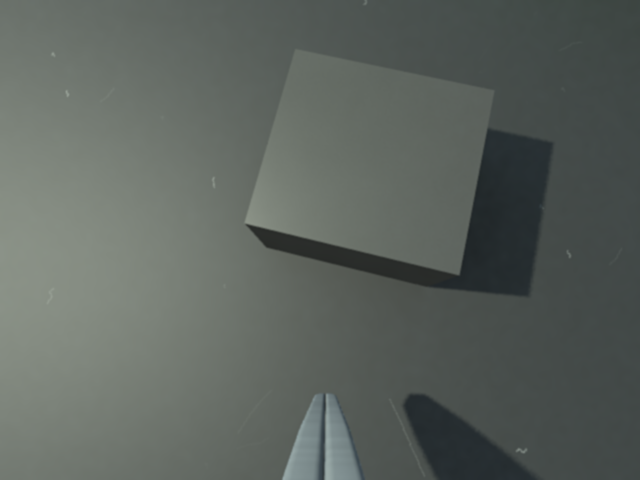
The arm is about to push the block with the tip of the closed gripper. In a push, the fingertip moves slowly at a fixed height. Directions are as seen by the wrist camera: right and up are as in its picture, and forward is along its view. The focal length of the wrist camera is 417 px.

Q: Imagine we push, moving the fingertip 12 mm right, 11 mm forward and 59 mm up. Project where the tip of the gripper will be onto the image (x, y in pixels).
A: (362, 209)

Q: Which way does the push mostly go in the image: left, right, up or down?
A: up

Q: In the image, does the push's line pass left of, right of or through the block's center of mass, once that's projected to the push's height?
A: Through it

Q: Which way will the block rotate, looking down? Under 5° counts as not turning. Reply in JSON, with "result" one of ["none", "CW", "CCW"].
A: {"result": "none"}
